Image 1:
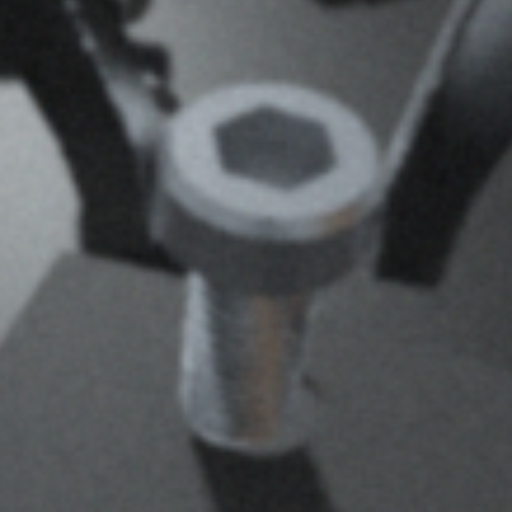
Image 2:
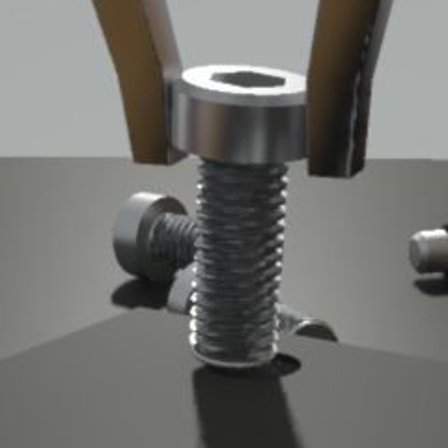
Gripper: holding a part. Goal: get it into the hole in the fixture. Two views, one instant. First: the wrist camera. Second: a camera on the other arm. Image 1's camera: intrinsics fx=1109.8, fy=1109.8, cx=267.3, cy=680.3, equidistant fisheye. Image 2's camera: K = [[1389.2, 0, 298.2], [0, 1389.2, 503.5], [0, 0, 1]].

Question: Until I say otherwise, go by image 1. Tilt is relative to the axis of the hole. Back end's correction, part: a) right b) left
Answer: b

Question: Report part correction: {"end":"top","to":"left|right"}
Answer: {"end":"top","to":"left"}

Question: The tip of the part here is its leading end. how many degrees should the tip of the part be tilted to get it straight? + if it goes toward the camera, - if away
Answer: +4°

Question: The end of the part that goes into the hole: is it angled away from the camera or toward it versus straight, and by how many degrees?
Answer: Away from the camera, 4°

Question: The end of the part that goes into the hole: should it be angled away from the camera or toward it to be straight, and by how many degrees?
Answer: Toward the camera, 4°

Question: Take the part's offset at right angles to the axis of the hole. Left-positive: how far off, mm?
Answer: 4.6 mm

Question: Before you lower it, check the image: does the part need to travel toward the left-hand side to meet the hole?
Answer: No

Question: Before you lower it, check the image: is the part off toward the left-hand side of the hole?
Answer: Yes
